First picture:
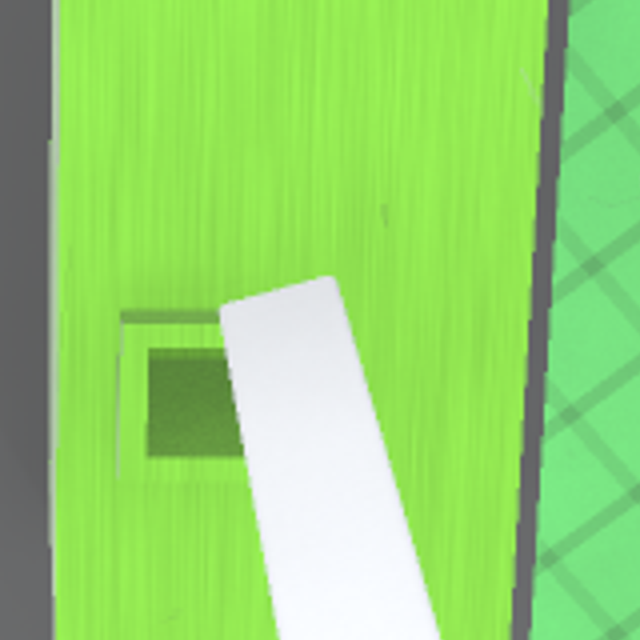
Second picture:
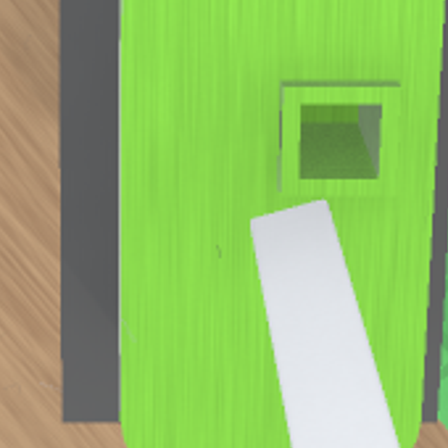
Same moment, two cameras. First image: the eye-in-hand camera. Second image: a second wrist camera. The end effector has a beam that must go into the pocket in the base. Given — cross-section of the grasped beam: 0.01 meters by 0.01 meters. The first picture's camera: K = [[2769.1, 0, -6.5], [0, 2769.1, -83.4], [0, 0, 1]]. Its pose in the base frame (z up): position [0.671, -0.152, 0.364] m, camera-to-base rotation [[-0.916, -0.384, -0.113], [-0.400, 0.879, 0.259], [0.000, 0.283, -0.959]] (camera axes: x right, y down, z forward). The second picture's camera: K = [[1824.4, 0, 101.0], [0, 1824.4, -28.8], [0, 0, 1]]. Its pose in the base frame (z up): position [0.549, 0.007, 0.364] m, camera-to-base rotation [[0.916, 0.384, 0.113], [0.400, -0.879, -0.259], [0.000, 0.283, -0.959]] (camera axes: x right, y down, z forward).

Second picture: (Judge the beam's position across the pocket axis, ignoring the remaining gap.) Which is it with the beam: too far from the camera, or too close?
Too far from the camera, 7.8 mm.
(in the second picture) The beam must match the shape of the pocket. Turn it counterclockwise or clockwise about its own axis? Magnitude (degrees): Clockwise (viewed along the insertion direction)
17° clockwise
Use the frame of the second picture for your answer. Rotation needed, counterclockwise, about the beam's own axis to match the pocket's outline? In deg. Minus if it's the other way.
-17
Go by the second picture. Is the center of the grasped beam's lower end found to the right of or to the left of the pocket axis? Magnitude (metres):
0.0086 m left
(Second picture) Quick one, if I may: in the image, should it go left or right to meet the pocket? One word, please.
right
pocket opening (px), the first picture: (206, 403)
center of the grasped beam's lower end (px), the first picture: (291, 343)
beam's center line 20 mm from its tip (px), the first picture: (318, 458)
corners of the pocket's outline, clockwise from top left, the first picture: (148, 348), (268, 348), (265, 457), (146, 457)
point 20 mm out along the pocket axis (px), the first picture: (225, 516)
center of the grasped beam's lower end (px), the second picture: (297, 244)
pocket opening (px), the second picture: (340, 142)
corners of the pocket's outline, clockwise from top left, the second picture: (300, 104), (382, 104), (378, 179), (298, 179)
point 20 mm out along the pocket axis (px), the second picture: (361, 205)
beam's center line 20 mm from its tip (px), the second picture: (316, 319)
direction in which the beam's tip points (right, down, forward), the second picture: [0.00, -0.28, 0.96]
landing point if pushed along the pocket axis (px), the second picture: (290, 213)
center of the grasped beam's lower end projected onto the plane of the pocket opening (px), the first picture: (280, 297)
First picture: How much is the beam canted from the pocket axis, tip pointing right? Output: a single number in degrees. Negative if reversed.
0
